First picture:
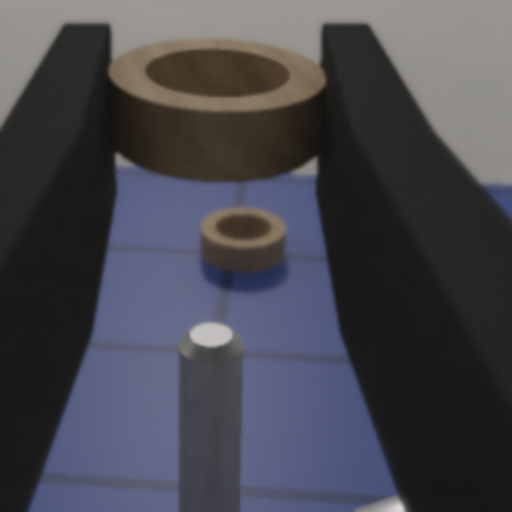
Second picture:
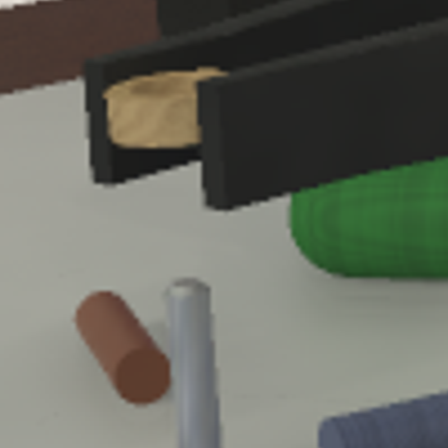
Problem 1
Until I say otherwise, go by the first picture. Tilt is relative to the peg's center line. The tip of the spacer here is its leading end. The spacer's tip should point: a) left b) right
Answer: b
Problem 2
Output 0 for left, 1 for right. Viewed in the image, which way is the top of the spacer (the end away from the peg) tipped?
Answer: 1
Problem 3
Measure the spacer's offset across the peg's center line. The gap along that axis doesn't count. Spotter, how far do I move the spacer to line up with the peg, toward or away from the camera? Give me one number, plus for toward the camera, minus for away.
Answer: -1.5 mm
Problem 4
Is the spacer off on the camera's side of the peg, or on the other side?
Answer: the camera's side
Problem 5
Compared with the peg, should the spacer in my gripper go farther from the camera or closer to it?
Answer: It should go farther from the camera.
